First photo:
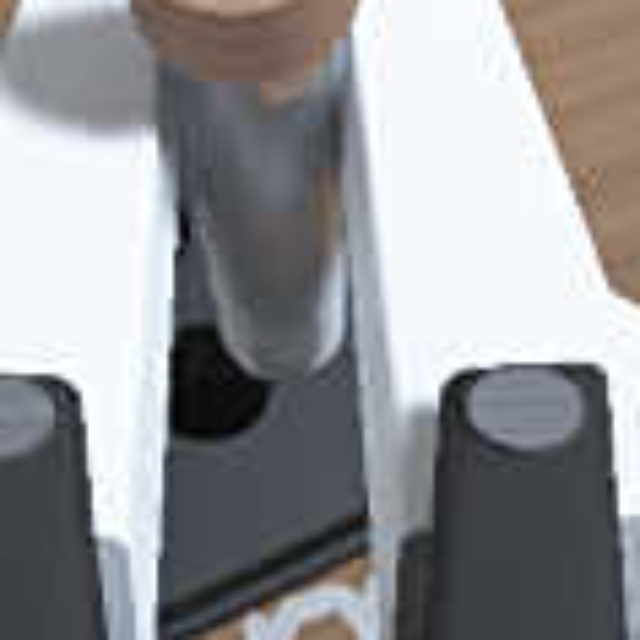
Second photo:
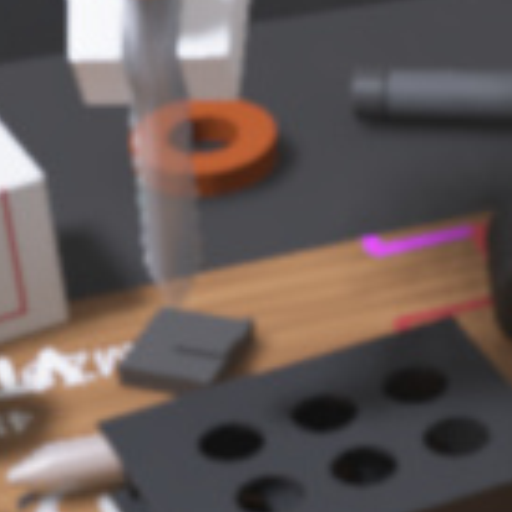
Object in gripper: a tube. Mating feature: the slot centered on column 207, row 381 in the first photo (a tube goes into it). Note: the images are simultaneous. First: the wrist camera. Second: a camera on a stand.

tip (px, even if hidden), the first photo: (286, 352)
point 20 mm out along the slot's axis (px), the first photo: (199, 311)
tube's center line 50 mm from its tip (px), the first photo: (259, 112)
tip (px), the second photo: (177, 304)
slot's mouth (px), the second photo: (231, 442)
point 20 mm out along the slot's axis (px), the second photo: (220, 358)
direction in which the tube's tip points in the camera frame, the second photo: [0.00, 0.77, 0.63]
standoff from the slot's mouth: 28 mm
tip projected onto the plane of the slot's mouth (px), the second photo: (194, 421)
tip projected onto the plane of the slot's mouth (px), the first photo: (285, 444)
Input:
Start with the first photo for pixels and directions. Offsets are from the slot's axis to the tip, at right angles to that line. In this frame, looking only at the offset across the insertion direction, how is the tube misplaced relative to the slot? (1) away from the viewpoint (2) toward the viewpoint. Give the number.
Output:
2
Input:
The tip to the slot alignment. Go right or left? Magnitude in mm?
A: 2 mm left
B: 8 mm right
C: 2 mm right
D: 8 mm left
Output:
D
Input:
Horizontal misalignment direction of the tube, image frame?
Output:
right
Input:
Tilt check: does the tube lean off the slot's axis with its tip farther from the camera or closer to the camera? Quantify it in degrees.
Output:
farther, 3.3°
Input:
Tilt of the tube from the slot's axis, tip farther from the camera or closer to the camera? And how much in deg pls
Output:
farther, 3.3°
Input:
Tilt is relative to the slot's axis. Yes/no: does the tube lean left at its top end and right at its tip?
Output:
yes
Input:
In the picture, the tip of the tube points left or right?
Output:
right
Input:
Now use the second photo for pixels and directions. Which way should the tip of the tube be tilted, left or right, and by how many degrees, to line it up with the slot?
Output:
Right, 2.5 degrees
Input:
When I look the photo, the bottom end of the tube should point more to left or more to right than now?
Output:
right
